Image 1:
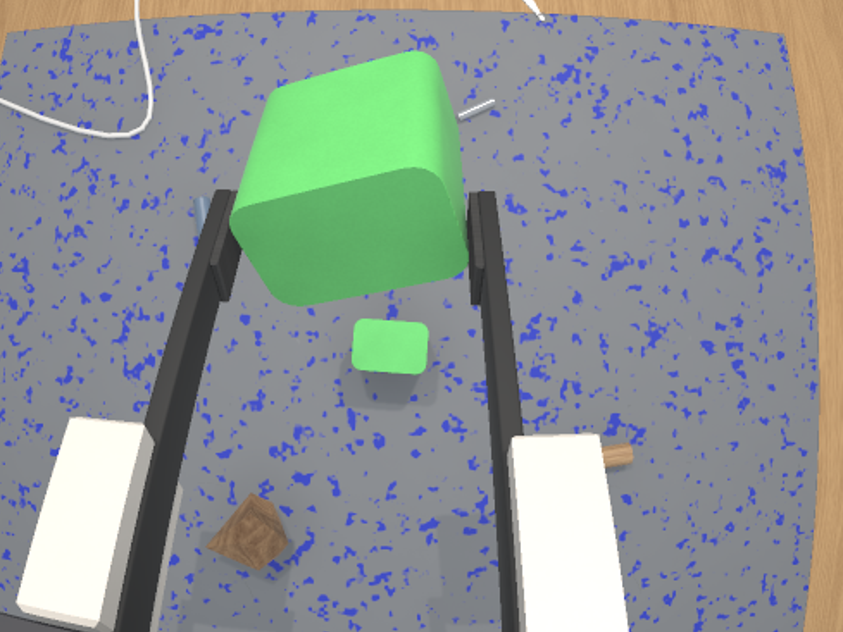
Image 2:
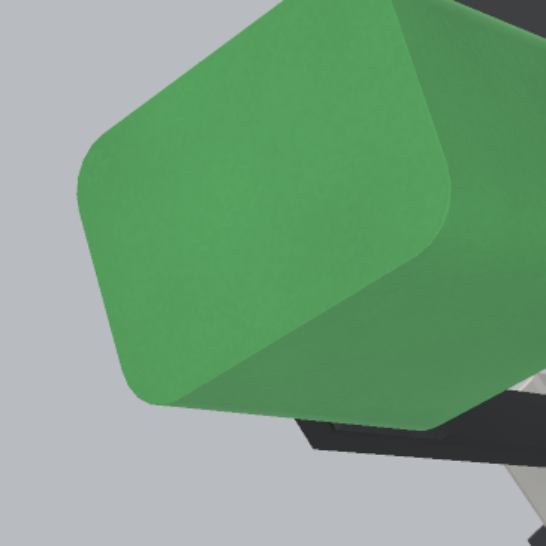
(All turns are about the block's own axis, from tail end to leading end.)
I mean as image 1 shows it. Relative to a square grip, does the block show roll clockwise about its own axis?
no

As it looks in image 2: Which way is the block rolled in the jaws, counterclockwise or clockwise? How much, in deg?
clockwise, 17°
